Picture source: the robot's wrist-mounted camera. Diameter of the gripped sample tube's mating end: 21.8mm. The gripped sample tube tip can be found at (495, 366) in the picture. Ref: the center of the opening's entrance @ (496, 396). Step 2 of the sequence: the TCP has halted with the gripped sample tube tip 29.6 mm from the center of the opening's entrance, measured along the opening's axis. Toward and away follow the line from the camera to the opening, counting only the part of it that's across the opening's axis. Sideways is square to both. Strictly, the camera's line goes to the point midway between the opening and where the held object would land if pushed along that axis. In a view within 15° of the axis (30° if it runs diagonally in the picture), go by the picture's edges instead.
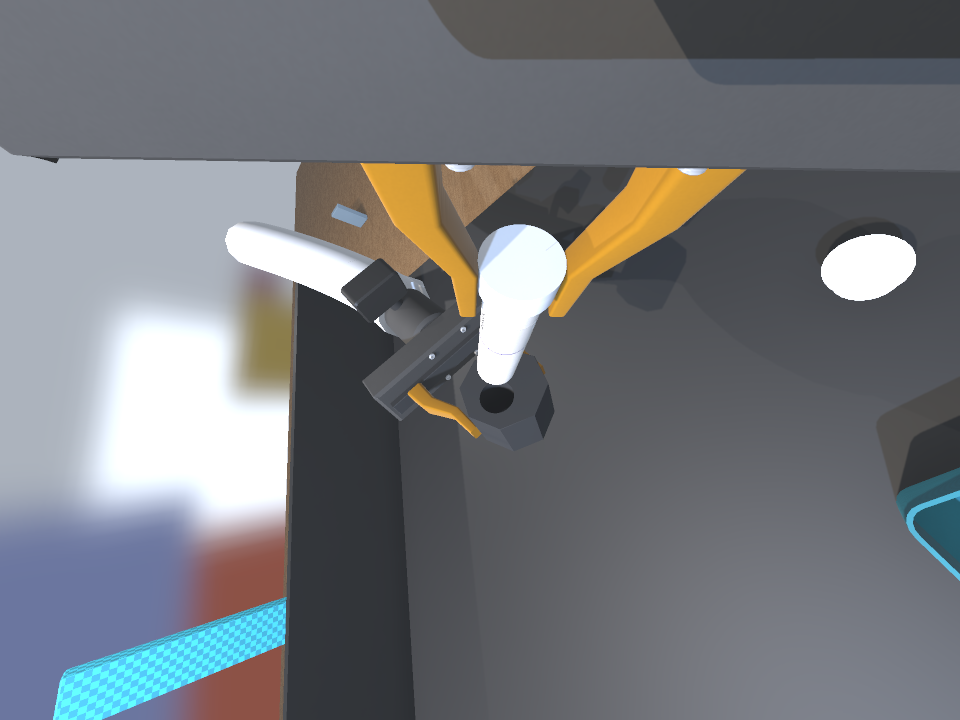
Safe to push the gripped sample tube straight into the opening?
Not yet. Swing the gripped sample tube's rear end 11° left and 18° away from the camera, pivoting on its tip. Shift the gripped sample tube 7.7 mm left and 1.6 mm towards the camera. Then guide it straight in.
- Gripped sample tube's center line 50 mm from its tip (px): (504, 331)
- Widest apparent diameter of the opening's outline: 35 px
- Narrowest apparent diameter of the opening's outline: 31 px
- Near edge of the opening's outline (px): (503, 411)
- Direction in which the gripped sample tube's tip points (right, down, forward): [-0.03, 0.33, 0.94]
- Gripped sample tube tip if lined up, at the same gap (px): (484, 375)
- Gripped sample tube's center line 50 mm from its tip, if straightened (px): (470, 312)
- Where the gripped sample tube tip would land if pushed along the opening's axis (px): (506, 389)
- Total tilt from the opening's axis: 21°
